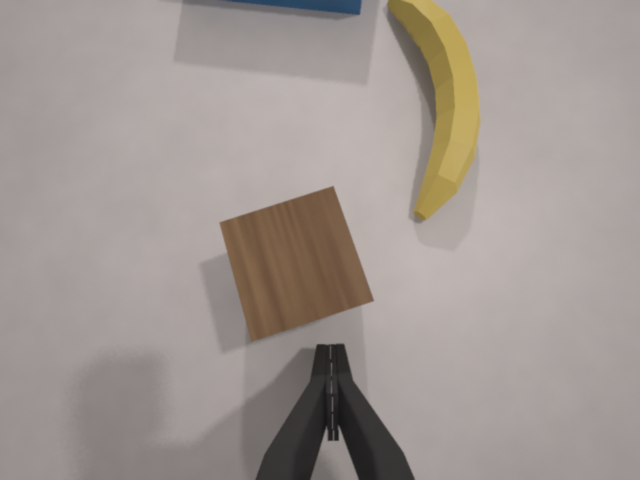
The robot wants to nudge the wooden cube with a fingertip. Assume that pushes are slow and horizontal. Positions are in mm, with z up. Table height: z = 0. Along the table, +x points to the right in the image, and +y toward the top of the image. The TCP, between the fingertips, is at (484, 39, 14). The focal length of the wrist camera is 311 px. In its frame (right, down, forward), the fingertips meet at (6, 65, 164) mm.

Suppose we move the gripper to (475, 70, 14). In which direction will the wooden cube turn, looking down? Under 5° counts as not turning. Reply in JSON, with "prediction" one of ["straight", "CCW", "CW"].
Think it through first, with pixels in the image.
The push goes from (331, 363) to (313, 304).
In the image, it goes mostly up.
The center of mass is at (300, 267).
The push's line passes through the center of mass.
Pushing up, through the center of mass, slides it with almost no turn.
Answer: {"prediction": "straight"}

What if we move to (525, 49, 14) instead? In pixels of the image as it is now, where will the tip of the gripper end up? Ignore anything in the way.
(407, 343)
